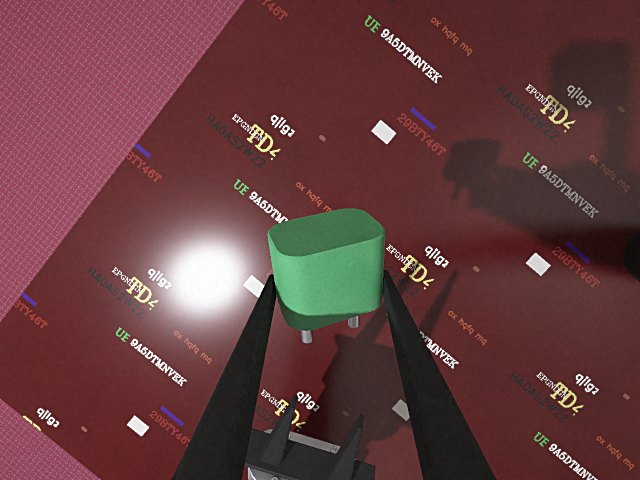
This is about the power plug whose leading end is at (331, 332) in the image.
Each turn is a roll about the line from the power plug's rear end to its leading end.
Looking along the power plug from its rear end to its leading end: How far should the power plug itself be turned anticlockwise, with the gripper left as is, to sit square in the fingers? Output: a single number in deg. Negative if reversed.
-21
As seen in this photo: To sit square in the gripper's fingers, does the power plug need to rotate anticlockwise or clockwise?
clockwise
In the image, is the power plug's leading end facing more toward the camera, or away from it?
away
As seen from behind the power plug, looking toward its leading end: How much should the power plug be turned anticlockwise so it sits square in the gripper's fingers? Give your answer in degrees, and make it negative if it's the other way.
-21
